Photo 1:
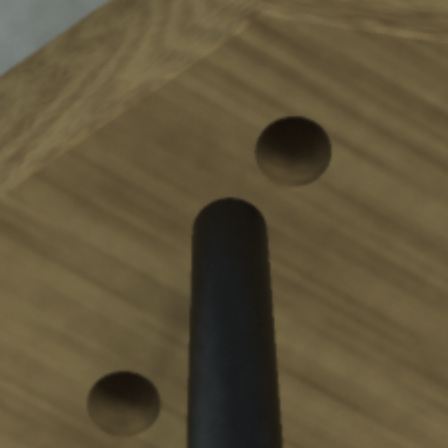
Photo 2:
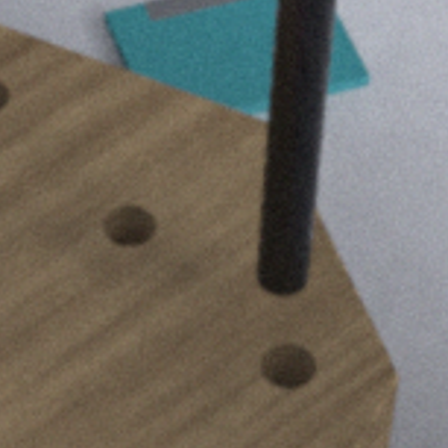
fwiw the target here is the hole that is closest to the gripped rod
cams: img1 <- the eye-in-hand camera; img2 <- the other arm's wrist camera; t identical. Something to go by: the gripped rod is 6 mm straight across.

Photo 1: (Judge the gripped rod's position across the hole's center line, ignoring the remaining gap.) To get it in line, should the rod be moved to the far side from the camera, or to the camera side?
To the camera side, 2.3 mm.

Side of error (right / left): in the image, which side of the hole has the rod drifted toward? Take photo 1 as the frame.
Left

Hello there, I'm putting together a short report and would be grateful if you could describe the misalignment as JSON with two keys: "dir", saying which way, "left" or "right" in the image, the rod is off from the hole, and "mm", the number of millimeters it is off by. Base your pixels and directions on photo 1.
{"dir": "left", "mm": 5.6}
